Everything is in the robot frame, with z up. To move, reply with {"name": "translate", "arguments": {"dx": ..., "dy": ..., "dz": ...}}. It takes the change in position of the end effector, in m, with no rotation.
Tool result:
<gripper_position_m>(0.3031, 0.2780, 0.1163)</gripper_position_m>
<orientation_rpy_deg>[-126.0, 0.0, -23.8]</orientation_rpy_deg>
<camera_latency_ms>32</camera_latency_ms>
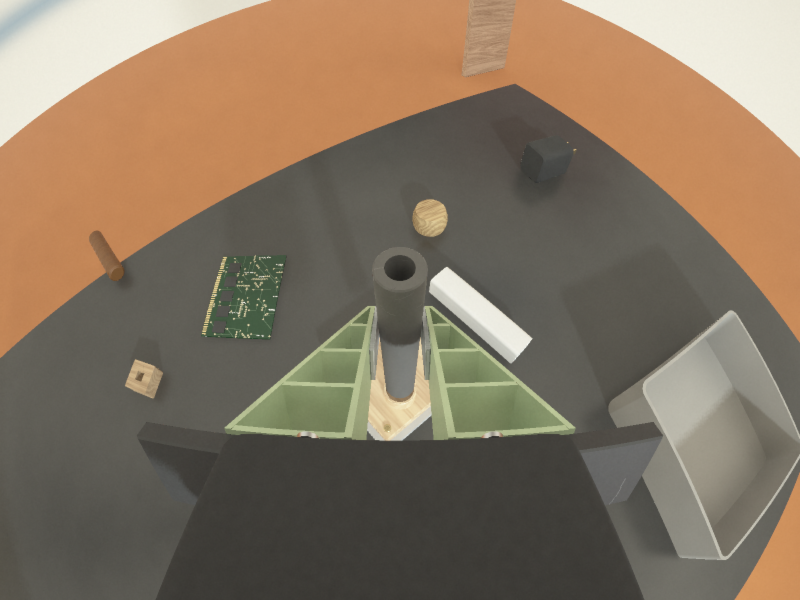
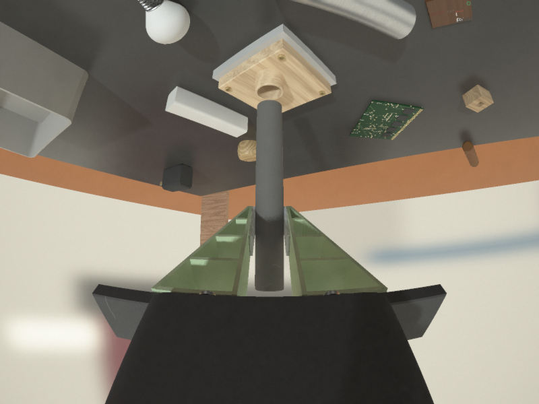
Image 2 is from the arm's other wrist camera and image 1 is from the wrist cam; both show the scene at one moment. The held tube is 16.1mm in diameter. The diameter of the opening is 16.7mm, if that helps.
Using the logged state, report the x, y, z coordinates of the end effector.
(0.3031, 0.2780, 0.1163)

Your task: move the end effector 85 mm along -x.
{"name": "translate", "arguments": {"dx": -0.0850, "dy": 0.0000, "dz": 0.0000}}
